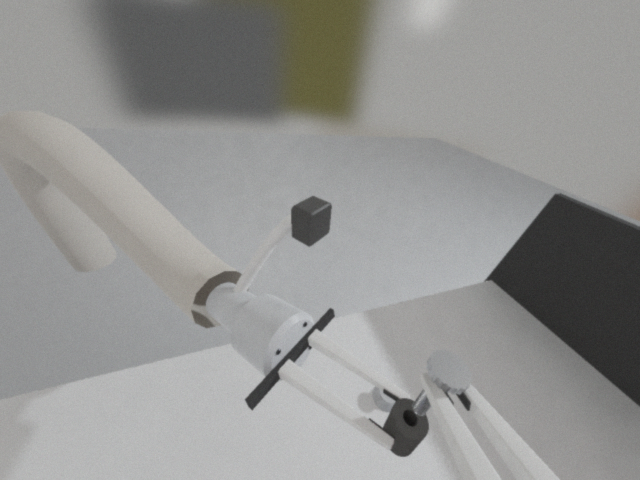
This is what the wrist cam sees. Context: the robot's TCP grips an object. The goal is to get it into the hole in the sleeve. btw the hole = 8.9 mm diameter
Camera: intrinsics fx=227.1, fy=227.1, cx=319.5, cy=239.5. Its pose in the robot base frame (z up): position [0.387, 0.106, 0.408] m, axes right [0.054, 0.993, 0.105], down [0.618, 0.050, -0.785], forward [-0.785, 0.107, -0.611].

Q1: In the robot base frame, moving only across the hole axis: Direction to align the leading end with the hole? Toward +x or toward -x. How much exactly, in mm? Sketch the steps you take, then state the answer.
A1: Move to the right ≈ -4.4 mm, along [0.05, 0.99, 0.09]
Move toward the bottom of the picture ≈ 2.5 mm, along [1.00, -0.06, 0.06]
x: -4.4 × 0.05 + 2.5 × 1.0 = 2.3 mm
Final answer: +x, 2.3 mm
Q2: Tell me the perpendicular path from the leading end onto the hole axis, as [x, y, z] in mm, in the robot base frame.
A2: [2.2, -4.5, -0.2]
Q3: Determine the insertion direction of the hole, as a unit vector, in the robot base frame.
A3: [0.06, 0.08, -0.99]
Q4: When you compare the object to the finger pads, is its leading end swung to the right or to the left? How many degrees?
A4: Left, 3°
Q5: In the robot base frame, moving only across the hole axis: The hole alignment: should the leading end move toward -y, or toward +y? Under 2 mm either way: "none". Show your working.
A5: Move to the right ≈ -4.4 mm, along [0.05, 0.99, 0.09]
Move toward the bottom of the picture ≈ 2.5 mm, along [1.00, -0.06, 0.06]
y: -4.4 × 0.99 + 2.5 × -0.06 = -4.5 mm
Final answer: -y
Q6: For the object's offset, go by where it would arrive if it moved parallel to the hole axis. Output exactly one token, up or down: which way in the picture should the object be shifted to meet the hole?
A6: down
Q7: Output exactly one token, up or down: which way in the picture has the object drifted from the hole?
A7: up
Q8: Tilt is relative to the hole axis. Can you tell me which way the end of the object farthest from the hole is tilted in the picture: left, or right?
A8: Right
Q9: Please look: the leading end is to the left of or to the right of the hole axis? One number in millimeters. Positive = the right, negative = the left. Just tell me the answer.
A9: 4.4
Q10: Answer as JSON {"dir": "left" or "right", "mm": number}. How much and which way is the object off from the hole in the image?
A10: {"dir": "right", "mm": 4.4}
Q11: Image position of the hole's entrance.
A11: (410, 417)
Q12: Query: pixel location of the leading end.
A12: (418, 408)
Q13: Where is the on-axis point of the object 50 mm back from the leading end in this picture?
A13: (450, 368)
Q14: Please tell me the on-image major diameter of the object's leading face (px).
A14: 16 px
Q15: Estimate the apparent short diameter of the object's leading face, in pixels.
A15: 11 px
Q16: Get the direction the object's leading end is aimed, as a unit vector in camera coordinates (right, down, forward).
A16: [-0.06, 0.82, 0.57]
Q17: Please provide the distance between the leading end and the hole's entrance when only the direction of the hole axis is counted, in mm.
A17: 7.3 mm
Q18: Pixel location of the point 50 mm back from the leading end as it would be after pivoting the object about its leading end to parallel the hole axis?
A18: (446, 367)
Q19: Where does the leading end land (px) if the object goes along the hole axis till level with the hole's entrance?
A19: (415, 413)
